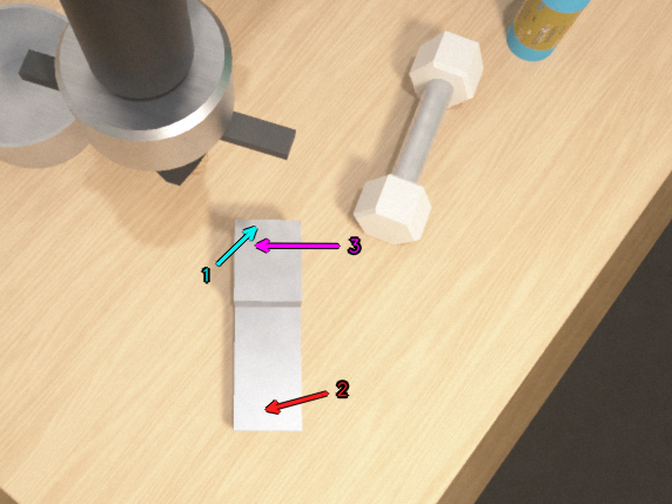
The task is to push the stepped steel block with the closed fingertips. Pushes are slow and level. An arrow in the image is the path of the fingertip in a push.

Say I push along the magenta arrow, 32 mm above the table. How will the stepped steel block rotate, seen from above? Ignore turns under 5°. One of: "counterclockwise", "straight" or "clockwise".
counterclockwise
